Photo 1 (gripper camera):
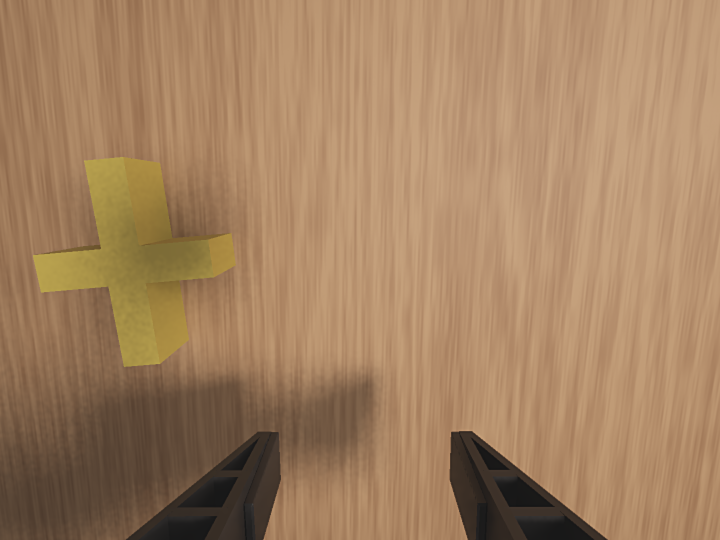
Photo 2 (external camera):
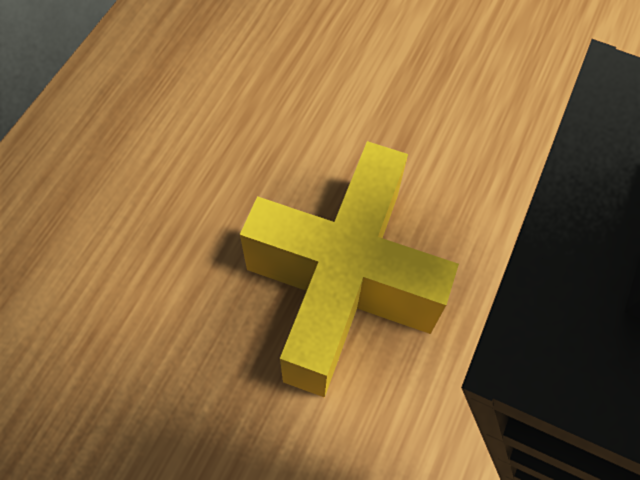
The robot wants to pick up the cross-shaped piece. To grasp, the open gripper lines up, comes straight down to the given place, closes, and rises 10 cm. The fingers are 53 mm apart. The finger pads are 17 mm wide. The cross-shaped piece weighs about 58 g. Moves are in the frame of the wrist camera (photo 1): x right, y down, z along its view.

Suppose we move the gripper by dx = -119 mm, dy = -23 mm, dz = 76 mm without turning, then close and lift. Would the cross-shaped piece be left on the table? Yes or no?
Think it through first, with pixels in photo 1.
Open fingertips: (65, 342) and (173, 341)
Their height above the table: -1 mm
Way in: a finger hits the cross-shaped piece at (141, 365).
Answer: Yes
